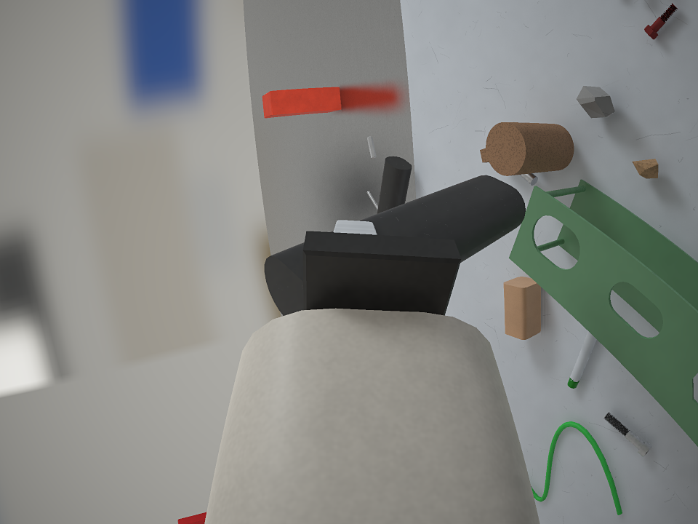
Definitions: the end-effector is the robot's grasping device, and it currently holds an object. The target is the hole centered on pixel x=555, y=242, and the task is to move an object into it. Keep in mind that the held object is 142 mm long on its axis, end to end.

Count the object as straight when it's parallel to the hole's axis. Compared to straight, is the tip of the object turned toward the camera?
No
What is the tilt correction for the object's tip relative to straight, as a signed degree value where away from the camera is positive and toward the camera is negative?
-10.3°
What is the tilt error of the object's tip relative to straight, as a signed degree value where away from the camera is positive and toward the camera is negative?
+10.3°
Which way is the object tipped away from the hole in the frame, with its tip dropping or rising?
rising
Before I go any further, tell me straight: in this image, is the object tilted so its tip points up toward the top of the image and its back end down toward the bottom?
Yes
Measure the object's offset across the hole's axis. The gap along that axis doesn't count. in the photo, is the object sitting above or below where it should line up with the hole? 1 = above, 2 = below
1
